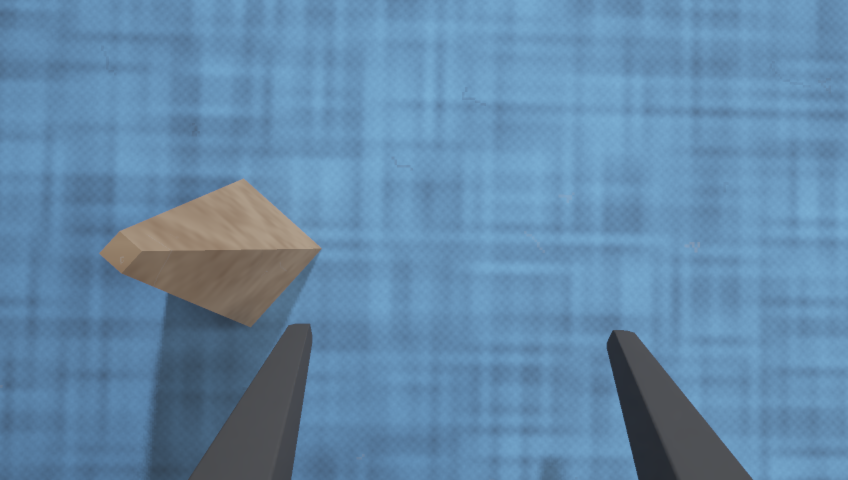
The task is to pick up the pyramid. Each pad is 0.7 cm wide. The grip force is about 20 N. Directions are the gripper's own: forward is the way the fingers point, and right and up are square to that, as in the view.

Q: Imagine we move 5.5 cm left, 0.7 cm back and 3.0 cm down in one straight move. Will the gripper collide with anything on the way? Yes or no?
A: No

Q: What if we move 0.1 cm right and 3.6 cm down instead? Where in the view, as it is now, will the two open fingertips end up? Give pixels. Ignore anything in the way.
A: [330, 408] and [577, 412]

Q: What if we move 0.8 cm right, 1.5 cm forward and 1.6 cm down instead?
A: [354, 323] and [605, 328]

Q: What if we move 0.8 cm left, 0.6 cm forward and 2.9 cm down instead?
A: [297, 373] and [546, 378]

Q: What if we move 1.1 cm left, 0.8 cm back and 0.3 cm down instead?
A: [260, 367] and [569, 373]

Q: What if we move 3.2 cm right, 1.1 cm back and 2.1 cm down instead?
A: [444, 422] and [724, 426]
